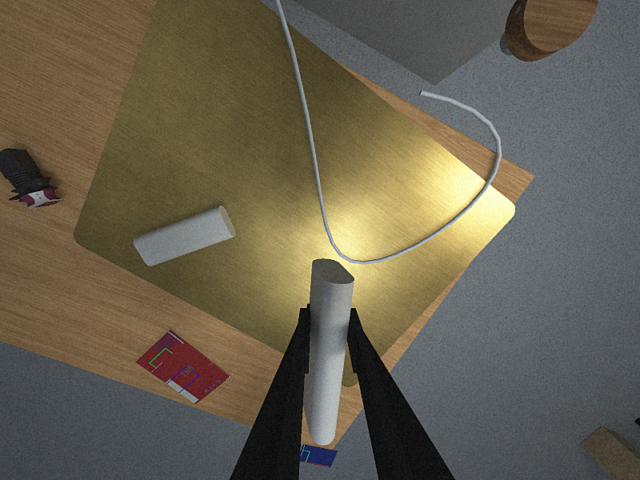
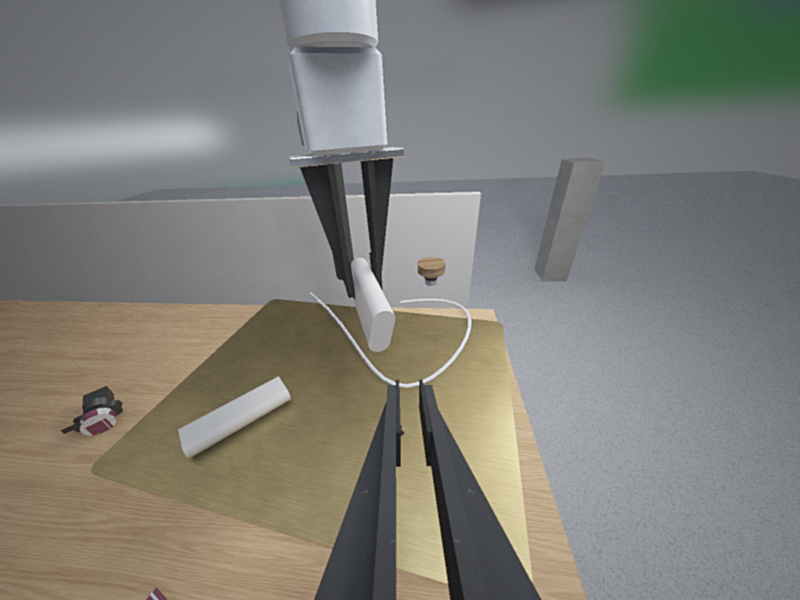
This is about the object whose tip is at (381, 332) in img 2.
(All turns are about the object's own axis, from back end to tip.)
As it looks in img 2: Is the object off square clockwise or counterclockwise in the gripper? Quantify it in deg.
clockwise, 15°
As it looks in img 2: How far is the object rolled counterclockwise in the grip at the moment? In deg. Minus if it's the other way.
-15
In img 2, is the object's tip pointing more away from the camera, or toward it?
toward
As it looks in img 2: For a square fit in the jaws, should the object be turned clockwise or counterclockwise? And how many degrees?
counterclockwise, 15°
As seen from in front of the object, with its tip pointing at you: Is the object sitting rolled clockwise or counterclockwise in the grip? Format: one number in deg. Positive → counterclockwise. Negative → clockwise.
-15
